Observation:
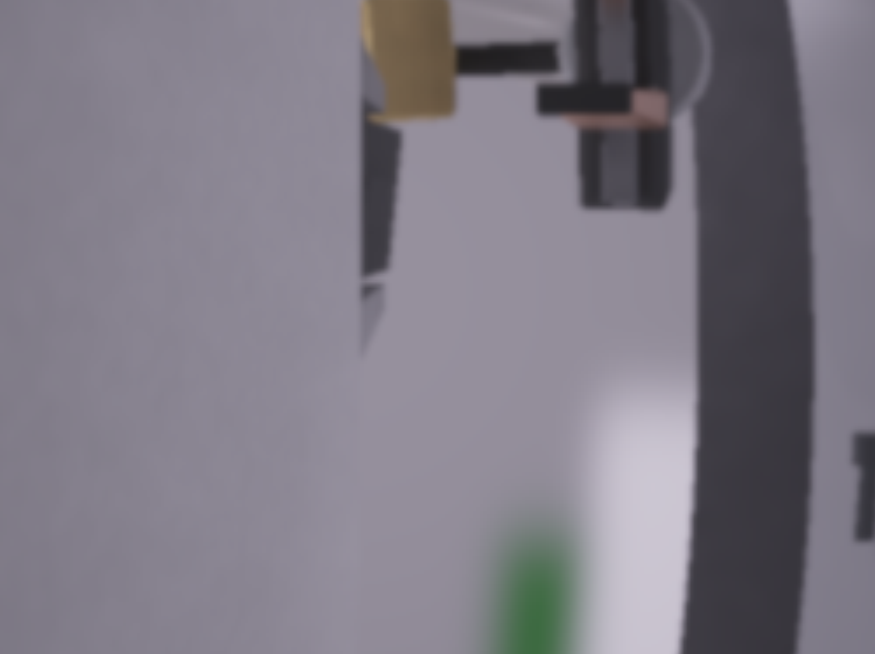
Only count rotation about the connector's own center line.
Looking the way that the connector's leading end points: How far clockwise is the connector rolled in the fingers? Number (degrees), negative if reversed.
5.6

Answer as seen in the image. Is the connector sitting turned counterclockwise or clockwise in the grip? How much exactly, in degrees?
Clockwise, 5.6 deg

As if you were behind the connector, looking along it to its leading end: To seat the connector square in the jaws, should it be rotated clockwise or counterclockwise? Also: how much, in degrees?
Counterclockwise, 5.6 deg
